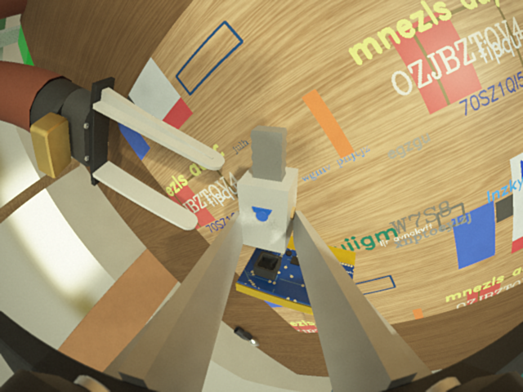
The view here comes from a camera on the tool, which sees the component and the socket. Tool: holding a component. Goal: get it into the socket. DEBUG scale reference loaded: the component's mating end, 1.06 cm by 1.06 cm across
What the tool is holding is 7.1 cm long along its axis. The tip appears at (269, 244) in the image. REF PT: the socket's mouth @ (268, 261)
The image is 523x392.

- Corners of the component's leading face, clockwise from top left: (265, 239), (277, 241), (273, 250), (261, 247)
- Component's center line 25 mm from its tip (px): (269, 212)
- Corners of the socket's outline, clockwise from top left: (263, 253), (279, 257), (273, 270), (256, 265)
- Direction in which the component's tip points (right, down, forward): [0.02, 0.83, 0.55]
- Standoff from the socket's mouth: 0.0213 m
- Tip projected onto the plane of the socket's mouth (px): (267, 266)
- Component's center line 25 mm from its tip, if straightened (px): (271, 213)
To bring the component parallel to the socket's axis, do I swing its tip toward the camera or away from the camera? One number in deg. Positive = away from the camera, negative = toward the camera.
+1.0
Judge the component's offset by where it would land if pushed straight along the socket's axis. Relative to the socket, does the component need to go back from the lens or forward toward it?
Back from the lens, 3.9 mm.
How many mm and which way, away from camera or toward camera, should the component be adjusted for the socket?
3.9 mm away from the camera.
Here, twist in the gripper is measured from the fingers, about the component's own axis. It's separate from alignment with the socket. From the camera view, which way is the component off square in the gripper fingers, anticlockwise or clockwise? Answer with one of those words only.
clockwise
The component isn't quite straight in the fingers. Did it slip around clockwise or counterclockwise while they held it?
It slipped around clockwise, 17.8 degrees.
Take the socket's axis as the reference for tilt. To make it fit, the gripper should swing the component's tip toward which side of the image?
Left
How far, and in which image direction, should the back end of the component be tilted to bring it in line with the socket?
2.7° to the right
